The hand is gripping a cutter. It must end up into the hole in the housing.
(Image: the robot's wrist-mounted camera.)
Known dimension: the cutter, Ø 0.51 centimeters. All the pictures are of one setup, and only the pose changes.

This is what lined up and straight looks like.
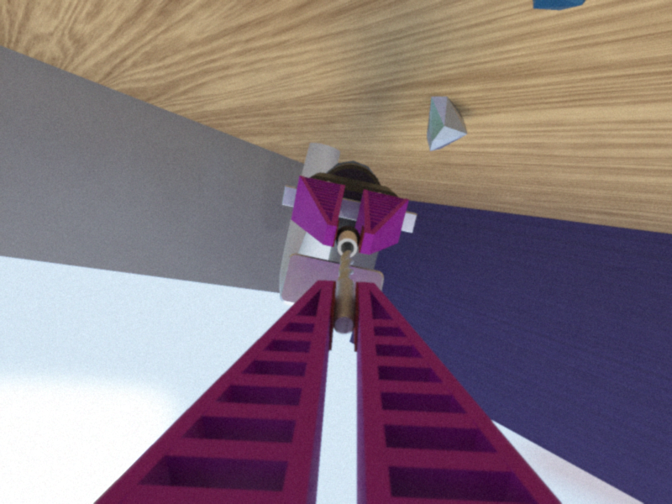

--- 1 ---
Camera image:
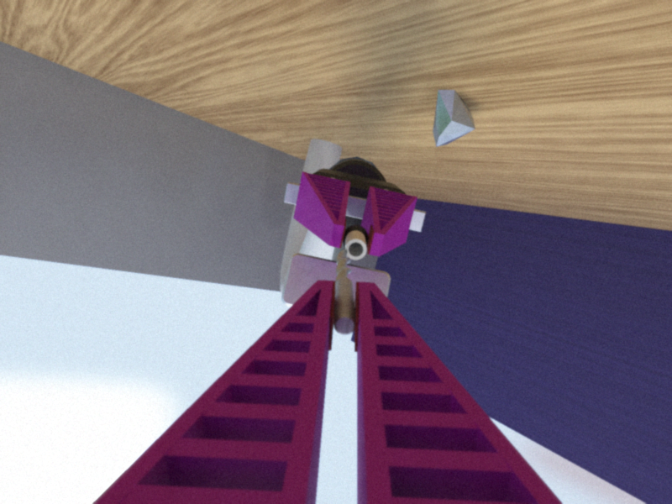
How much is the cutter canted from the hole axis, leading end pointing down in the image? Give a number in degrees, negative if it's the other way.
0
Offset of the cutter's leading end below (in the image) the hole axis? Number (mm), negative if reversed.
2
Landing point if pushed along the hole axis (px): (343, 254)
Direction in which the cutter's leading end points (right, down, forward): [0.00, -0.23, 0.97]
